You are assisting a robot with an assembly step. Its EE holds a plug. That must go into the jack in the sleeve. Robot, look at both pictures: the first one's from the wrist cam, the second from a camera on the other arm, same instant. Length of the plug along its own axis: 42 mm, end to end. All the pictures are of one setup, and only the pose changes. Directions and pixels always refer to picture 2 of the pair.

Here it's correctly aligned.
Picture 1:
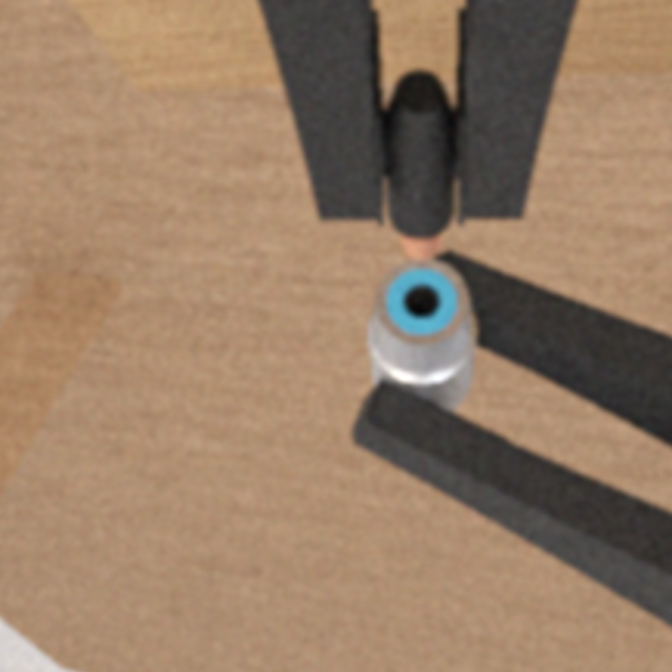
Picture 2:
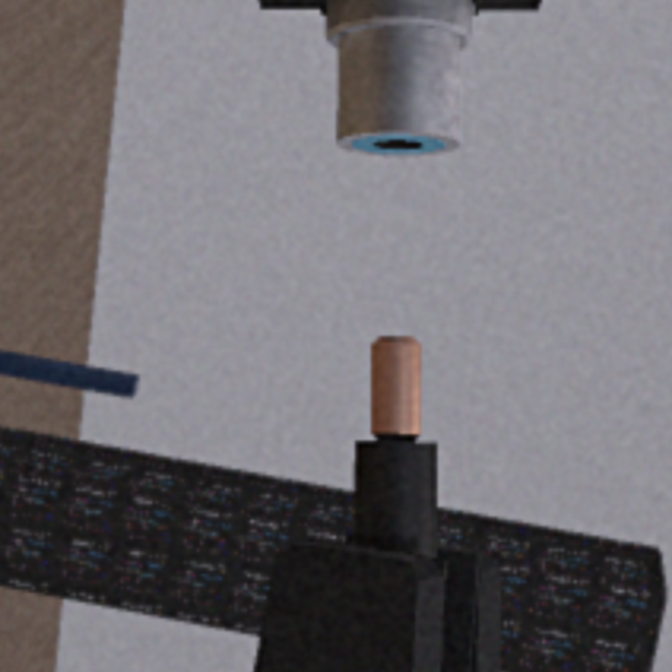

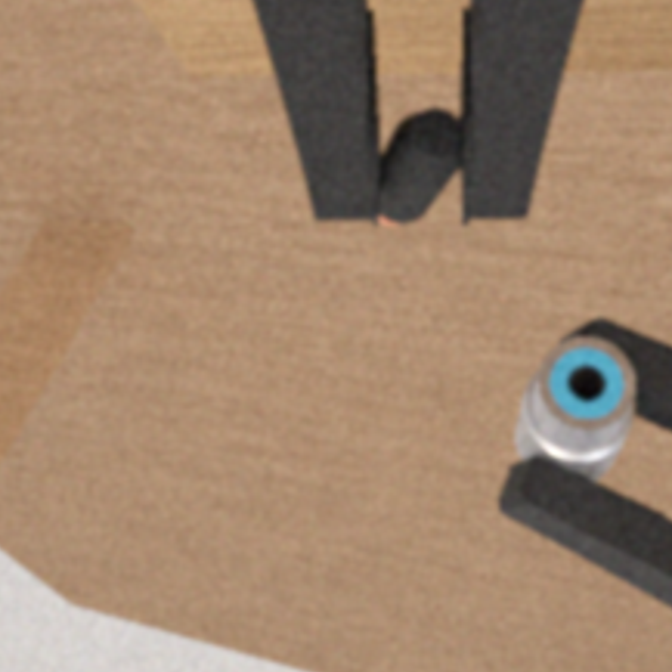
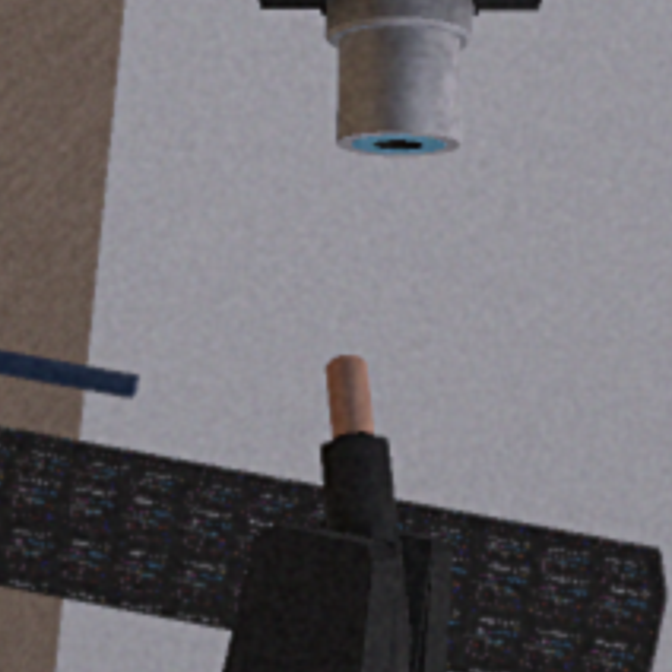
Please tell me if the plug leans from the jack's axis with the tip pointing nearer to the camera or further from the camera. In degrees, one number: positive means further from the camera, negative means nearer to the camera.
+12

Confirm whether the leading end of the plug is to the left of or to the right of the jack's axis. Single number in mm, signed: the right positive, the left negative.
-6.1

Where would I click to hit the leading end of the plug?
(345, 358)

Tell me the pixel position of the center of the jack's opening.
(398, 144)

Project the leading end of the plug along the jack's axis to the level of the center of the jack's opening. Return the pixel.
(348, 193)
